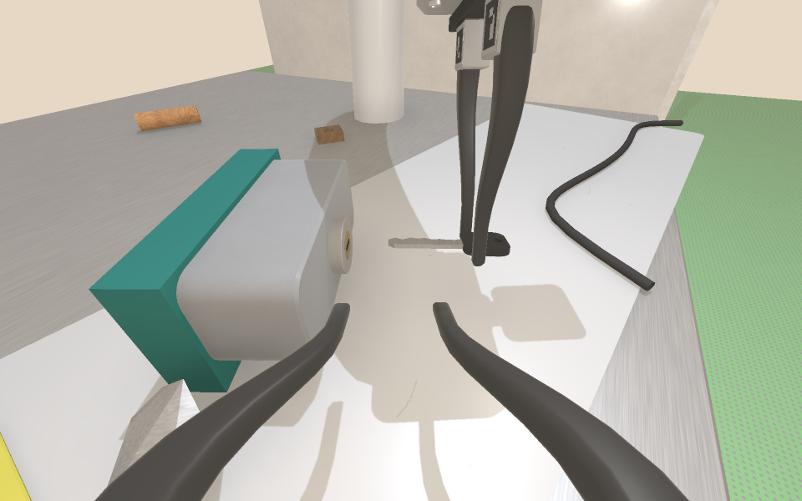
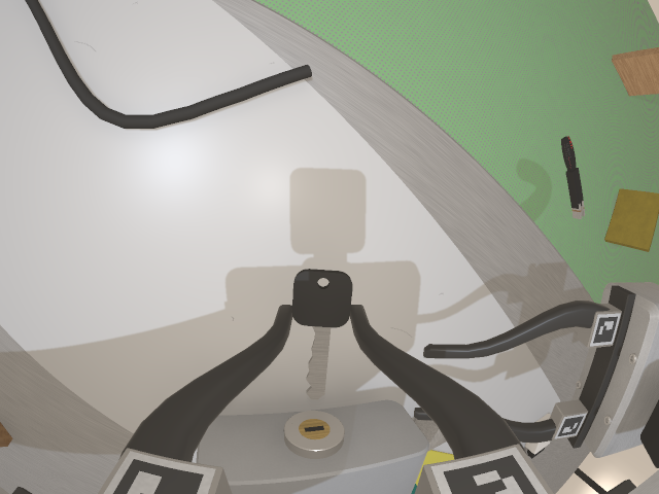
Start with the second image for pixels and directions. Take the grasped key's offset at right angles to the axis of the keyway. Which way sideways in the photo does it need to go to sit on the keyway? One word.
right
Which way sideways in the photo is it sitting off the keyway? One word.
left
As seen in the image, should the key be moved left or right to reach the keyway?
Right
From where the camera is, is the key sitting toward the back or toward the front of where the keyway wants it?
front
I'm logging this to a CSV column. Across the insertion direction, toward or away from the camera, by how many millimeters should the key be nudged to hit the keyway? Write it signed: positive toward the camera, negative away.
-1.0
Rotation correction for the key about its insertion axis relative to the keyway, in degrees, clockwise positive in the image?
-14
